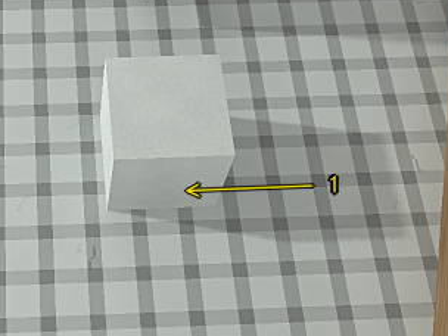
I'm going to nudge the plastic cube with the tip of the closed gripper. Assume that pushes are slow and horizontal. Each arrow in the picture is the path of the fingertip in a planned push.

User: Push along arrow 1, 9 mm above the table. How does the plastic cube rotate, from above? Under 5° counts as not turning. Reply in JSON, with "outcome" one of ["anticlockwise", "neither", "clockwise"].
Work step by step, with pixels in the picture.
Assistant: The push goes from (312, 185) to (187, 190).
In the picture, it goes mostly left.
The center of mass is at (161, 134). Projected to the push's height, it's at (158, 147).
The push's line passes below the center of mass.
Pushing left, below the center of mass, turns it clockwise.
Answer: {"outcome": "clockwise"}
